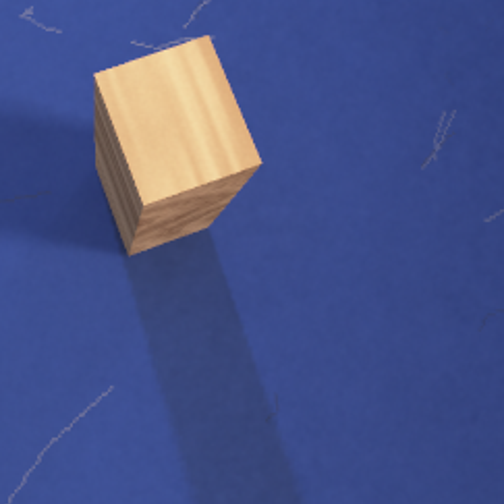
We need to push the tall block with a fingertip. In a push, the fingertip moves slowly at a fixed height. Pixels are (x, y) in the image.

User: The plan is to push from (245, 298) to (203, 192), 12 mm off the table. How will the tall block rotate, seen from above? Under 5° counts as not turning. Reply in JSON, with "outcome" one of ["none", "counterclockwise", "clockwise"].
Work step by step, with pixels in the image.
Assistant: In the image, it goes mostly up.
The center of mass is at (161, 164). Projected to the push's height, it's at (154, 187).
The push's line passes right of the center of mass.
Pushing up, right of the center of mass, turns it counterclockwise.
Answer: {"outcome": "counterclockwise"}
